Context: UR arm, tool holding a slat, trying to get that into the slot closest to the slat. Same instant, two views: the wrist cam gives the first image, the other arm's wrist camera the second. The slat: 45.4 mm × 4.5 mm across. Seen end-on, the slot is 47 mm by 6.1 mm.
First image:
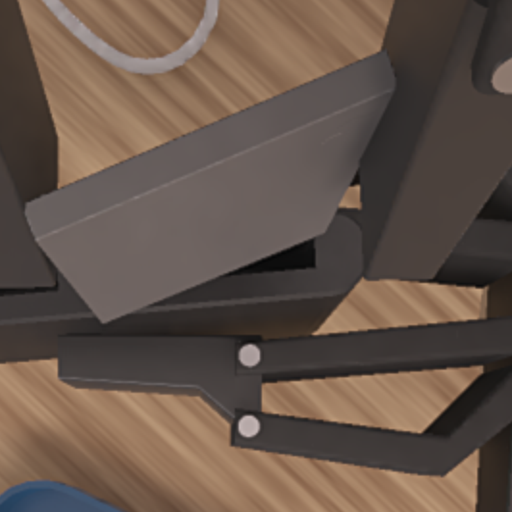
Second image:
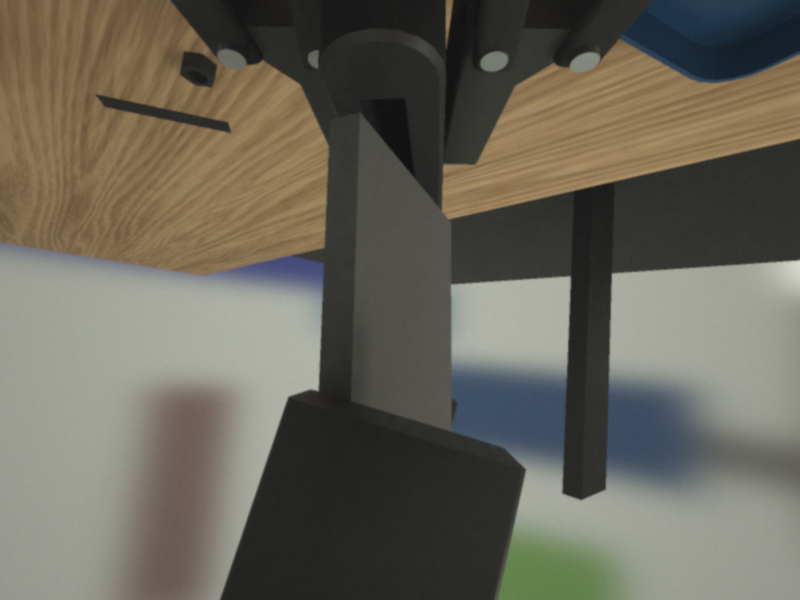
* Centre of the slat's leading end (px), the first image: [208, 267]
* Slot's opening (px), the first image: [193, 262]
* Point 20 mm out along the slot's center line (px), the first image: [191, 233]
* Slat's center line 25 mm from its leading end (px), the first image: [208, 229]
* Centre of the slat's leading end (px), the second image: [406, 183]
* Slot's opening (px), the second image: [398, 176]
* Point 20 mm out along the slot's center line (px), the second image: [397, 280]
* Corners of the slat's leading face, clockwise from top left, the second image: [329, 118], [359, 110], [451, 221], [432, 223]
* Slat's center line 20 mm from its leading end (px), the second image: [405, 292]
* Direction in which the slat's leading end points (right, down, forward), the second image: [0.01, -0.99, 0.14]
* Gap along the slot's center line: 3 mm
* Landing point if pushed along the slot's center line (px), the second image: [407, 170]
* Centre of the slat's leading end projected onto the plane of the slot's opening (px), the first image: [208, 270]
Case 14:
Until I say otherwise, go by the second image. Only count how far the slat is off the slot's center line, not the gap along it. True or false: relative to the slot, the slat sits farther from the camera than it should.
False
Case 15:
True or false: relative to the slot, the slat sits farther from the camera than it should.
False
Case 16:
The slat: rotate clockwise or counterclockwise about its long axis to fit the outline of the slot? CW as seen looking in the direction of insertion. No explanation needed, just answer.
Clockwise
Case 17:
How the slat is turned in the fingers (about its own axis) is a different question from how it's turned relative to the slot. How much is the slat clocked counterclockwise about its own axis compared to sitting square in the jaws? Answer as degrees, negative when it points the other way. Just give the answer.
21
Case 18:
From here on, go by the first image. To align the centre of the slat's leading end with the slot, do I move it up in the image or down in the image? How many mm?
Up, 2 mm
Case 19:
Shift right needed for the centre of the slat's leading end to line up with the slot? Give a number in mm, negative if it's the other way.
-3
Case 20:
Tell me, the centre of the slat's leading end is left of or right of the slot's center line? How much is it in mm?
Right, 3 mm
